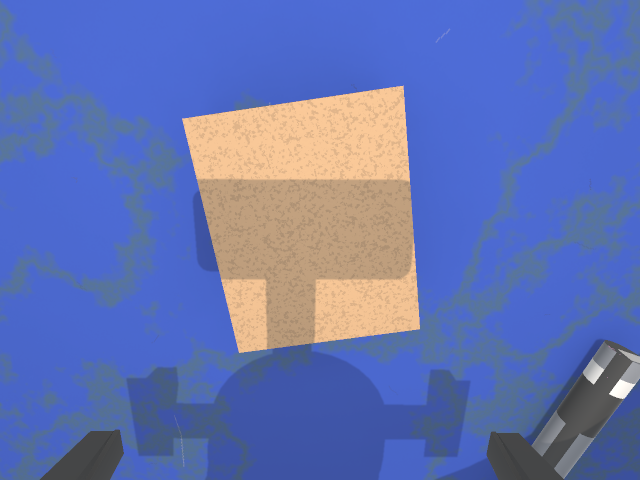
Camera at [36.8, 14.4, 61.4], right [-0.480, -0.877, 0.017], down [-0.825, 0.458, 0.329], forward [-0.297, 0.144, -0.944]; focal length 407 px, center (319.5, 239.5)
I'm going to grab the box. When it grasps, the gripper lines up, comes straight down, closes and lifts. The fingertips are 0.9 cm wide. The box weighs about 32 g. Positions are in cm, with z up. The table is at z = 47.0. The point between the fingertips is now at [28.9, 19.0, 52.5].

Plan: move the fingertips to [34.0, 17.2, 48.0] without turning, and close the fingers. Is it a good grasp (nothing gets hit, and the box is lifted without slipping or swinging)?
Yes.

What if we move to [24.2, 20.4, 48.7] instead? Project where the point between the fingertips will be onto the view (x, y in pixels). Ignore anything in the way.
[335, 460]

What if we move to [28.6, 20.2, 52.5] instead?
[273, 466]
